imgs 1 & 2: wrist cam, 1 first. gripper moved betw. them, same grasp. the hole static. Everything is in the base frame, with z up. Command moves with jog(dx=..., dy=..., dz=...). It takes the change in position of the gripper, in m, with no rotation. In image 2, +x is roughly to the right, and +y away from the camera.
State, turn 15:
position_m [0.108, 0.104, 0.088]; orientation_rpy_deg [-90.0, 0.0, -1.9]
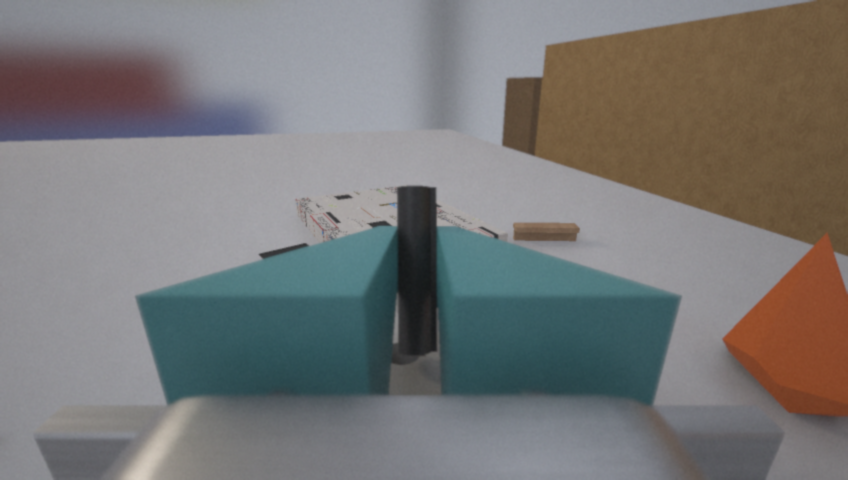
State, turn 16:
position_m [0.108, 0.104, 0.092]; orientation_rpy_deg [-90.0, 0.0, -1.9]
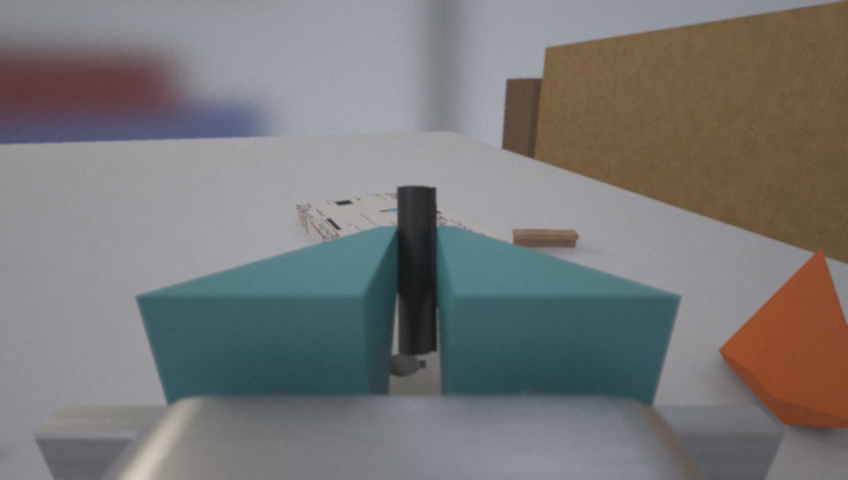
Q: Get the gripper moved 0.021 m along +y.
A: jog(dx=0.000, dy=0.021, dz=0.000)

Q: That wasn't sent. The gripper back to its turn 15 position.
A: jog(dx=0.000, dy=0.000, dz=-0.004)
